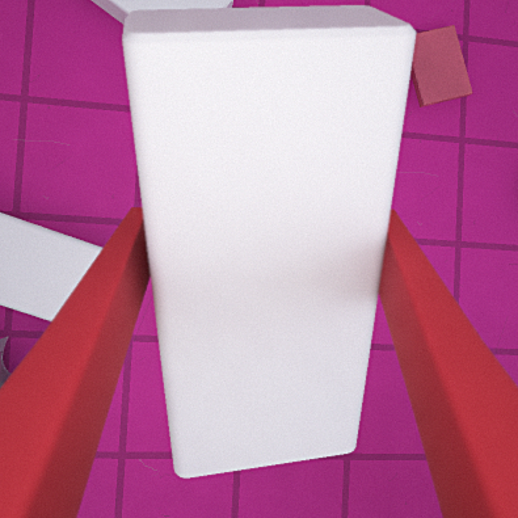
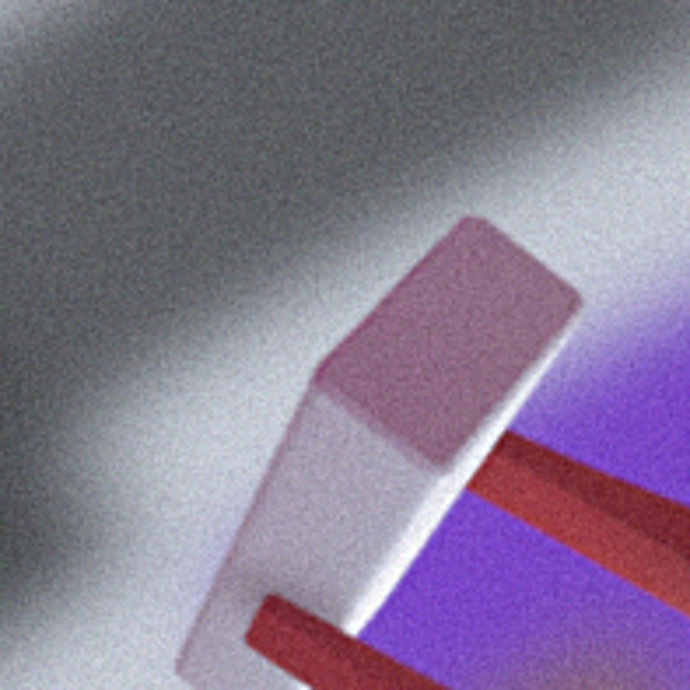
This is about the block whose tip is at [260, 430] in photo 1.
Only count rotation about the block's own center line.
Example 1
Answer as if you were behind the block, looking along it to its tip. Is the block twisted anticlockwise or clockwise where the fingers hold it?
Anticlockwise

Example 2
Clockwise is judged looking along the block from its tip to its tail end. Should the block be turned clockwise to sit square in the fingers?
No
